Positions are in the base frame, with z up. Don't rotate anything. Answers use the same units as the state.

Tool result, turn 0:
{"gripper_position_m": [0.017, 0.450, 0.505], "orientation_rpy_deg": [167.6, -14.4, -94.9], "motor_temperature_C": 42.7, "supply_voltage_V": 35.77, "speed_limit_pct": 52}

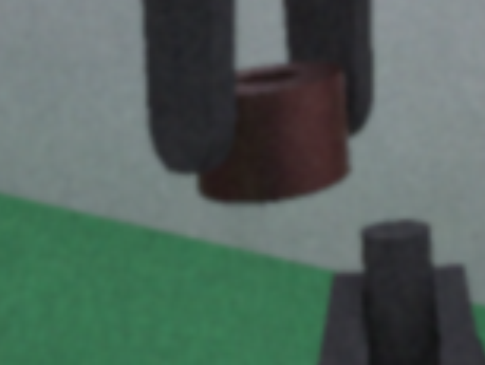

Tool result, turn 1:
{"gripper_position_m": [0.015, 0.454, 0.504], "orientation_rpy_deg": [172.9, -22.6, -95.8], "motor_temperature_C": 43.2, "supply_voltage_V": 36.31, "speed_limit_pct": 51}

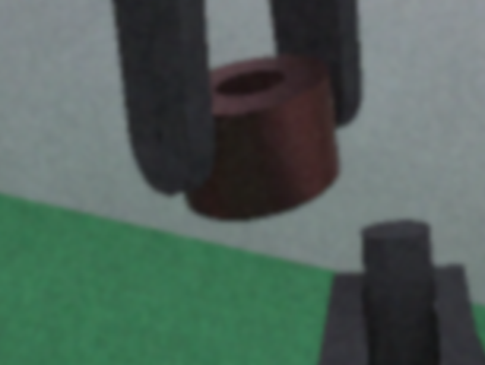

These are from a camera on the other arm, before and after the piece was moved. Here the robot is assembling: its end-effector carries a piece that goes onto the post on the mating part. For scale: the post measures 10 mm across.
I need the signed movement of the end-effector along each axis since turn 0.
[-0.002, 0.004, -0.001]
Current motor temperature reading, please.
43.2 C
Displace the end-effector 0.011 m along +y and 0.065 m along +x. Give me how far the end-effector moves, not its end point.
[0.065, 0.011, 0.000]
